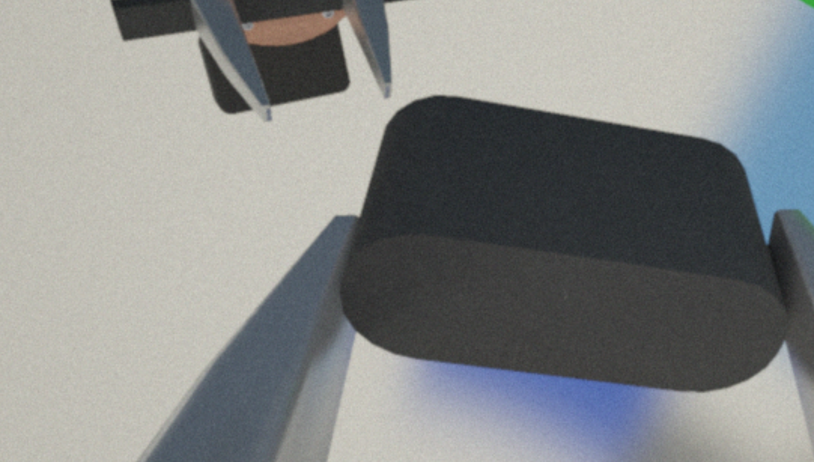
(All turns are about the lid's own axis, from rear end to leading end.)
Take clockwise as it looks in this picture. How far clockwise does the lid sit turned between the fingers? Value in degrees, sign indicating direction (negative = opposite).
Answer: 12
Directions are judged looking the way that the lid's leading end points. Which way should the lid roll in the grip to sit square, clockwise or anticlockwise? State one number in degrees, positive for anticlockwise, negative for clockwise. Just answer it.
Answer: 12
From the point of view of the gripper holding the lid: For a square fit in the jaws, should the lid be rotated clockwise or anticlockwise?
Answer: anticlockwise
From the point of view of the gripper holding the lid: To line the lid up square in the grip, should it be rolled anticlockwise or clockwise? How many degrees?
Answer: 12 degrees anticlockwise
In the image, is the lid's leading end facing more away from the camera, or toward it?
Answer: away
